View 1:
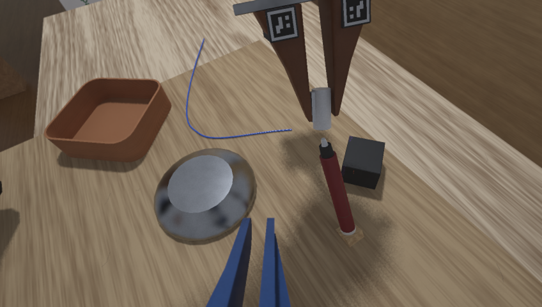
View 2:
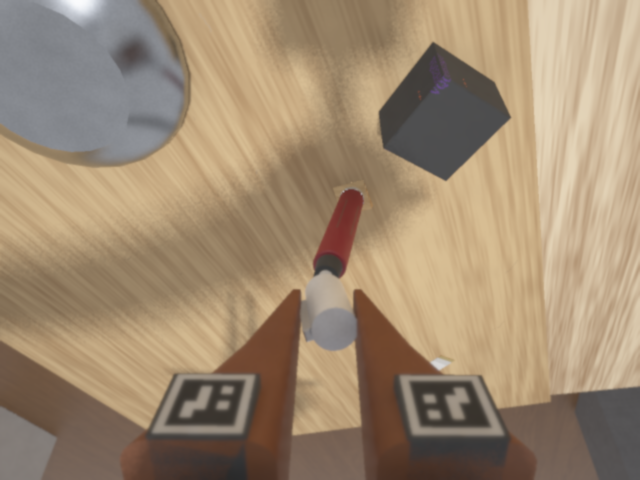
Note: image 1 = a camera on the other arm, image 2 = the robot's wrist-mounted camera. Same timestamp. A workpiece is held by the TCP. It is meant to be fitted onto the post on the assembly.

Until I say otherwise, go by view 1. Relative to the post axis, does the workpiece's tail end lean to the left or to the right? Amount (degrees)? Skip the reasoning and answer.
13.2 degrees right
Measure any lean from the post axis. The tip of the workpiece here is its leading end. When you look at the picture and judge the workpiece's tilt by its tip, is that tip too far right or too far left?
The tip is too far left.
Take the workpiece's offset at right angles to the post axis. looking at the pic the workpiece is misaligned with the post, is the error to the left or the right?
to the right
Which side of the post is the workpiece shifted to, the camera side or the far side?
The far side, 1.8 mm.
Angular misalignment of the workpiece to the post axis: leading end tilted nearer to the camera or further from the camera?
Nearer
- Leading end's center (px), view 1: [322, 127]
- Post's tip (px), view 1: [323, 138]
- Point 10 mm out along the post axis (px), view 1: [319, 127]
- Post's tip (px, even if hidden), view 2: [323, 284]
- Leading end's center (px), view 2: [324, 292]
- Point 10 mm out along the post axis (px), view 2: [318, 297]
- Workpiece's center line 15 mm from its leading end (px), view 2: [329, 309]
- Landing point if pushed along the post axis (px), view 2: [328, 280]
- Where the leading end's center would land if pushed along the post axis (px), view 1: [324, 137]
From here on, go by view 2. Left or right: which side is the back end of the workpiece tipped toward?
Right
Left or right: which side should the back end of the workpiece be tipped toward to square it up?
Left
